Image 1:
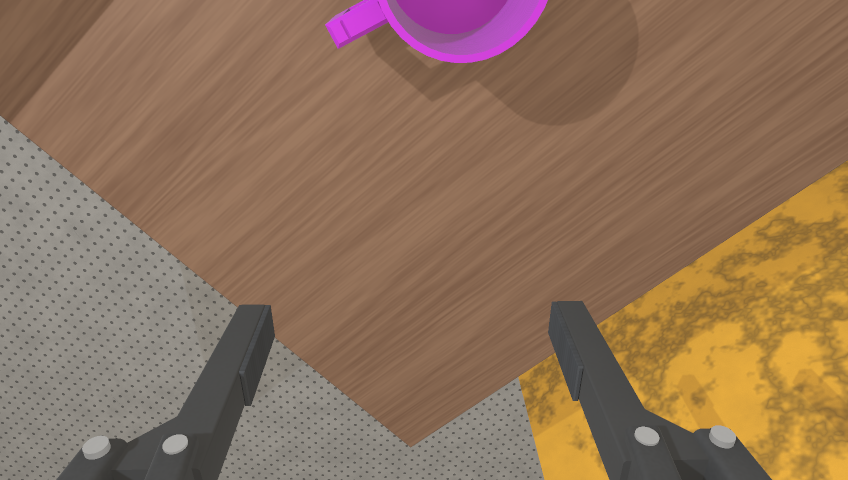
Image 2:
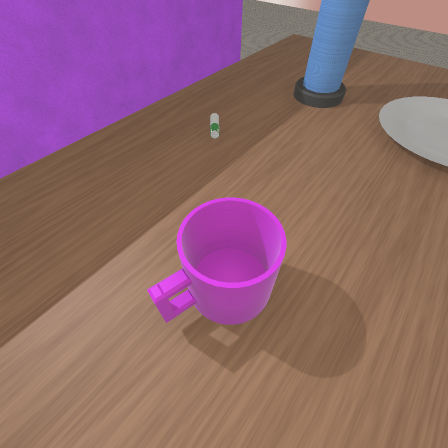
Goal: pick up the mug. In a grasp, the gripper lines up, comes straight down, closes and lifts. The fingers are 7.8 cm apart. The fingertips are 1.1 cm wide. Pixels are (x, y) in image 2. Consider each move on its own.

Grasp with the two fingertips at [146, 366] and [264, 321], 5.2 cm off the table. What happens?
The fingers miss it, and close on air.

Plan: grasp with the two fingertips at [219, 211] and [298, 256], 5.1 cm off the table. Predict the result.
It slips out as the fingers close.

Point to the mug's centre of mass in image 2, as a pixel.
[224, 270]

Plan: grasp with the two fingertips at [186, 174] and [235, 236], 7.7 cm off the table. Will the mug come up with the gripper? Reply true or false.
false

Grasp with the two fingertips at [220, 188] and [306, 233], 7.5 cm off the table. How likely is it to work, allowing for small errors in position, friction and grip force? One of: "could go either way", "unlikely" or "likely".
unlikely

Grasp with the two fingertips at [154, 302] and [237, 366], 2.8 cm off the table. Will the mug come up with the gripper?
Yes.

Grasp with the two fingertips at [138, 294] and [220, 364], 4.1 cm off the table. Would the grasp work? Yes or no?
Yes

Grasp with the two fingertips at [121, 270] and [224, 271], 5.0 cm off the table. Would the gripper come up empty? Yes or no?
No

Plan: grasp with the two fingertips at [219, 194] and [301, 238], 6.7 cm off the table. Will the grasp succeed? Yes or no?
No

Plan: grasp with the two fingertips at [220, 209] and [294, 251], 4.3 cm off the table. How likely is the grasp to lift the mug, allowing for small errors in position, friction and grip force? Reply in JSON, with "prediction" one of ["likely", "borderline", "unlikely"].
{"prediction": "unlikely"}

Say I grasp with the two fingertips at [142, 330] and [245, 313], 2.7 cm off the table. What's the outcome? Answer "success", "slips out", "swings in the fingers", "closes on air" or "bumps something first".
bumps something first

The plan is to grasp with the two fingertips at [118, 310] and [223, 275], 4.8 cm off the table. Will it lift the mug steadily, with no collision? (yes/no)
yes

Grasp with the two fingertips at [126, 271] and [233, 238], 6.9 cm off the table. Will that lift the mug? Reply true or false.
true

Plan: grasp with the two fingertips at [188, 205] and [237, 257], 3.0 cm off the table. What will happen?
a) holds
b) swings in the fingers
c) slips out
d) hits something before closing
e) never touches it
a
